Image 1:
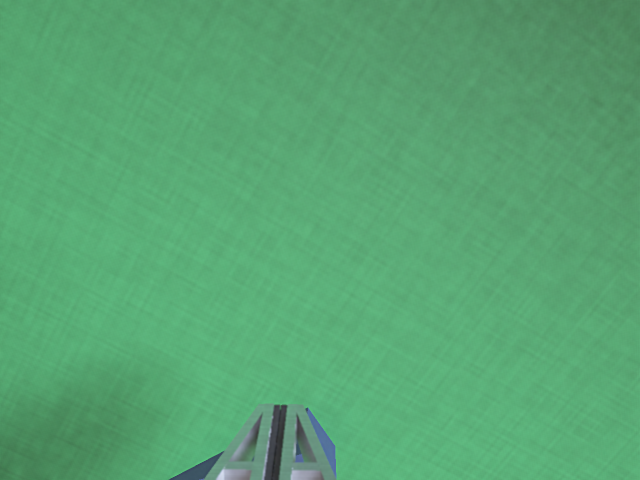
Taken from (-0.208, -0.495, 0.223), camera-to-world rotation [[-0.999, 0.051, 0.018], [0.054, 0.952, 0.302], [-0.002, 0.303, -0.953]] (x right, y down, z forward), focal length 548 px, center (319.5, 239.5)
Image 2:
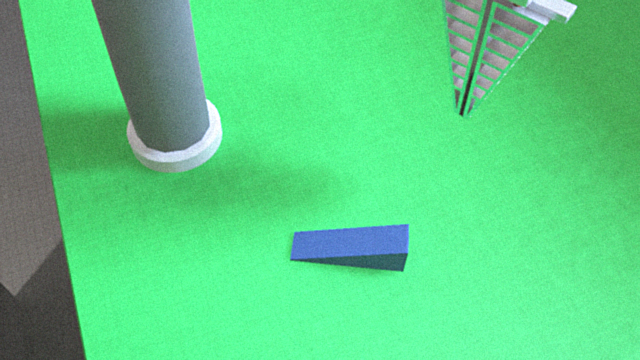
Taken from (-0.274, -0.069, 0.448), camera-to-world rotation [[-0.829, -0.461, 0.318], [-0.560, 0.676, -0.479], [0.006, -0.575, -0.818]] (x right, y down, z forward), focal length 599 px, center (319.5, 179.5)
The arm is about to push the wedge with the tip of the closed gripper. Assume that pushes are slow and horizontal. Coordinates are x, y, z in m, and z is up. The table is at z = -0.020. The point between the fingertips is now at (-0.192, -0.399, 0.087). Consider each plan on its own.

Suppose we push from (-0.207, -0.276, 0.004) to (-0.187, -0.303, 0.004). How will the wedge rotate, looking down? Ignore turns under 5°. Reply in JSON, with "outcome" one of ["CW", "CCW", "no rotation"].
{"outcome": "CCW"}

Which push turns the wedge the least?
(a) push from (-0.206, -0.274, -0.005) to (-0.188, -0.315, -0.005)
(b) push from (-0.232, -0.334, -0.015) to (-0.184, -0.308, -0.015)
(b)

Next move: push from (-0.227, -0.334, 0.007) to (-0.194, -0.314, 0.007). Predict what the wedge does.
It slides along with almost no turn.
